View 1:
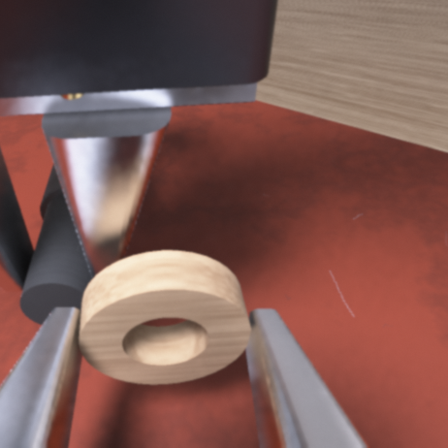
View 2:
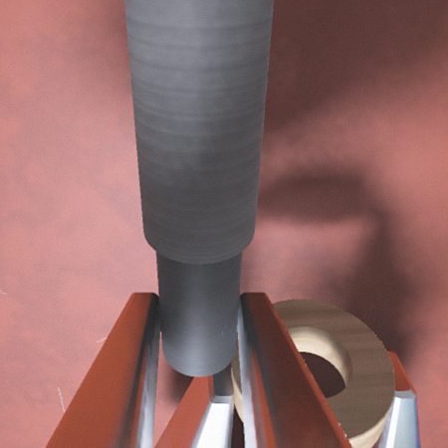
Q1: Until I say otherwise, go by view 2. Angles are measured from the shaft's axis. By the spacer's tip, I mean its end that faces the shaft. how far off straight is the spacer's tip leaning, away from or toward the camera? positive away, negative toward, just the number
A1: -2.8°
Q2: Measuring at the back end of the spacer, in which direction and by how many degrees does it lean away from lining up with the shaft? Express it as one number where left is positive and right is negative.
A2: -2.2°
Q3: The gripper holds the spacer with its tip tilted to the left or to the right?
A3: The tip is tilted to the left.
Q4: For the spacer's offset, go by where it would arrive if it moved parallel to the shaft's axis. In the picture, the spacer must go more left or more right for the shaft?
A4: More left
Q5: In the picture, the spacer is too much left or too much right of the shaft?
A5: Too much right
